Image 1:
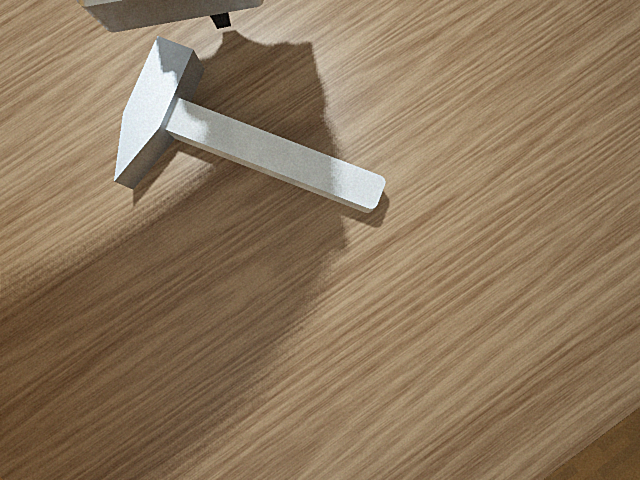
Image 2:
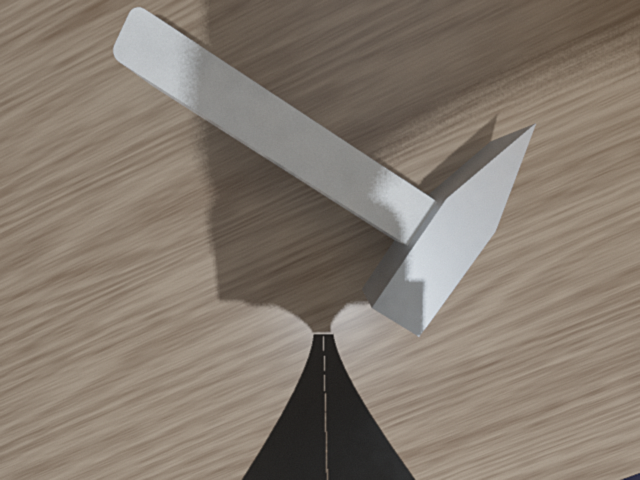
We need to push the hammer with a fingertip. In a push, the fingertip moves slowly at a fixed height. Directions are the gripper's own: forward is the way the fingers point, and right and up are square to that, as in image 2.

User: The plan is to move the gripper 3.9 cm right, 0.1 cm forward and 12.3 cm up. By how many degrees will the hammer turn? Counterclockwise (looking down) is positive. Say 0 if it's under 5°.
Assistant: -48

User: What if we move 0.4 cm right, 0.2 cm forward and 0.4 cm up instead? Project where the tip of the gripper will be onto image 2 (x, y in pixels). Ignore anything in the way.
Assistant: [330, 337]

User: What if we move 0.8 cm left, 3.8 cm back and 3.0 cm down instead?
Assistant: [307, 466]

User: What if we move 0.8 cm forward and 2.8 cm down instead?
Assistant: [324, 381]
